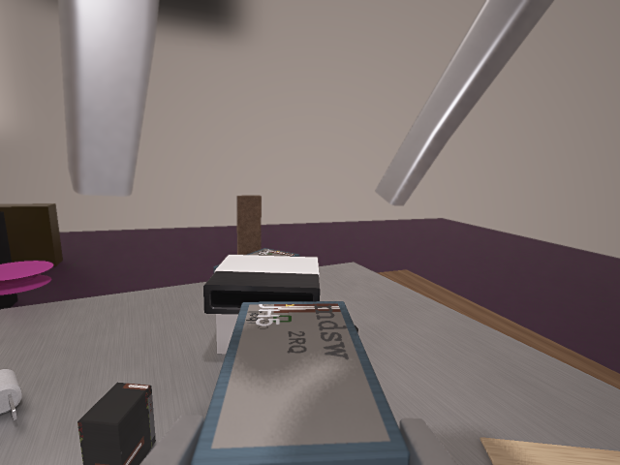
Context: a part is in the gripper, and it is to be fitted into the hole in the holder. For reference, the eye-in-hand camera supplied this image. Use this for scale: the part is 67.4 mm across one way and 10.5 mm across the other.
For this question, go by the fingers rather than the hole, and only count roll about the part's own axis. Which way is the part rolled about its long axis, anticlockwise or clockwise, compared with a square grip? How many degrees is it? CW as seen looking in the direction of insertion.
0 degrees
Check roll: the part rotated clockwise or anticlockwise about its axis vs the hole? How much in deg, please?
Anticlockwise, 1 degree
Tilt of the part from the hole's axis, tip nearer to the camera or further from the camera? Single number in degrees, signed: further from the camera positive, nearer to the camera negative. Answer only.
2
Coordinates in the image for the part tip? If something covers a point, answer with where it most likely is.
(293, 308)
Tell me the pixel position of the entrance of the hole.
(261, 300)
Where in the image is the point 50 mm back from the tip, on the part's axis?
(296, 349)
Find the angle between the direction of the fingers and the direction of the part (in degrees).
13 degrees
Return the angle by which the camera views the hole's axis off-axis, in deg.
25 degrees
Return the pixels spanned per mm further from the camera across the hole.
1.4
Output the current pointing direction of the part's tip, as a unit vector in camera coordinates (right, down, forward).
[-0.07, -0.20, 0.98]
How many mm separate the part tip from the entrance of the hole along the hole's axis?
4.3 mm
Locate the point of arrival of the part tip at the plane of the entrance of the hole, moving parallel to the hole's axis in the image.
(294, 305)
